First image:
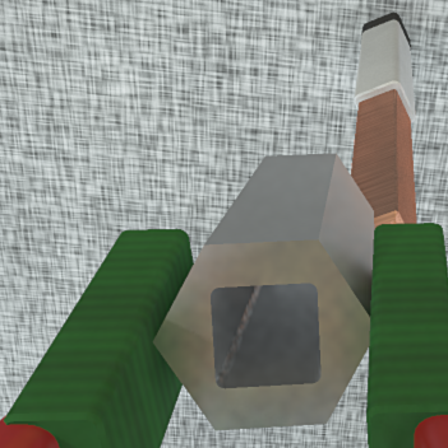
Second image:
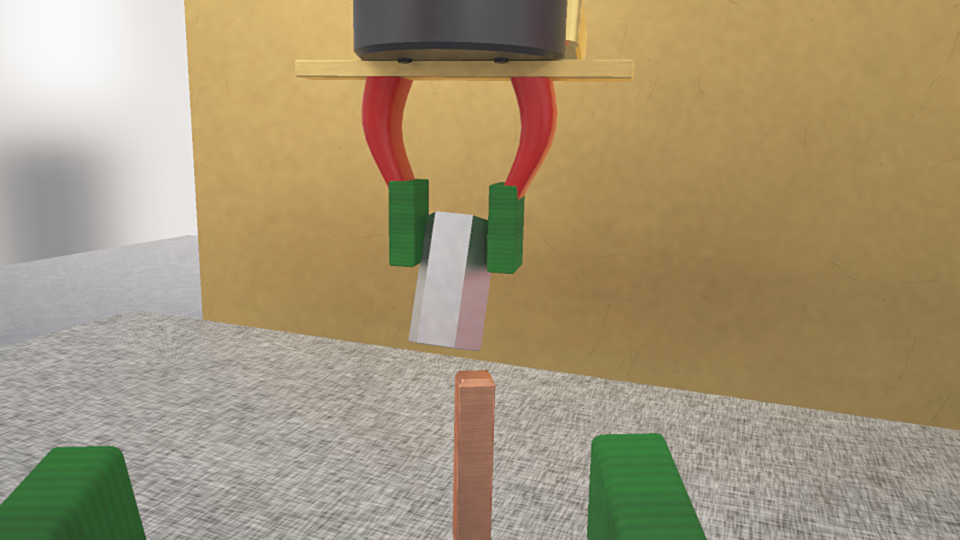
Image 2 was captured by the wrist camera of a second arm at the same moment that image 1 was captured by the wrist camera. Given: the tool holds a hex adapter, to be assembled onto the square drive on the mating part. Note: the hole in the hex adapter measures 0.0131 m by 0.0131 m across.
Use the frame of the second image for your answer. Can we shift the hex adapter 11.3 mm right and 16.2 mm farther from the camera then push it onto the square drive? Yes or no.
No. That move goes the wrong way. Tilt the hex adapter's rear end 7° left and 16° closer to the camera, pivoting on its leading end. Twist it 22° counterclockwise, as seen from its rear end. Shift the hex adapter 11.3 mm right and 16.2 mm closer to the camera. Then push it straight on.
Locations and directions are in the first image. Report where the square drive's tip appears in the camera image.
(381, 247)
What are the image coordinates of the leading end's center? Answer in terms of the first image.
(303, 213)
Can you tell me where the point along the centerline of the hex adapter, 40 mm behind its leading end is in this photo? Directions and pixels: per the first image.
(275, 306)
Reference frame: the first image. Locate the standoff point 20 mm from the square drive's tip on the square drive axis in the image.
(380, 317)
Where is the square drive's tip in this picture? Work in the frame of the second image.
(474, 374)
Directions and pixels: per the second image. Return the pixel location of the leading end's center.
(443, 346)
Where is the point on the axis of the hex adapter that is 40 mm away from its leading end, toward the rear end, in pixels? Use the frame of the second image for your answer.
(458, 239)
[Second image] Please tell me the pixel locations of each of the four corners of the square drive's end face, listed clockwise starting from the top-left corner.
(458, 369), (487, 369), (492, 379), (461, 380)
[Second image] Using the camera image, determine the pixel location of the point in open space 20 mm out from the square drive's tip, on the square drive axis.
(476, 319)
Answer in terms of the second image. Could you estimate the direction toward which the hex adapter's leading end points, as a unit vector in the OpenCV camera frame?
[-0.14, 0.99, -0.09]
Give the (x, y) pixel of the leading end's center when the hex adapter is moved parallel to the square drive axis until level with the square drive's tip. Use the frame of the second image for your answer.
(443, 359)
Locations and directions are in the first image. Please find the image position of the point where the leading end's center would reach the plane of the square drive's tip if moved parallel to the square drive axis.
(306, 198)
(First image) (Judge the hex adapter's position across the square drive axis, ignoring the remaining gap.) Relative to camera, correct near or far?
Far
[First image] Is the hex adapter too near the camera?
Yes
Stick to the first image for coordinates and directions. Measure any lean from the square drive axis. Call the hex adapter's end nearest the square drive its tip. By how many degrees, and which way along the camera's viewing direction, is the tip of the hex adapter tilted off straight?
18° away from the camera
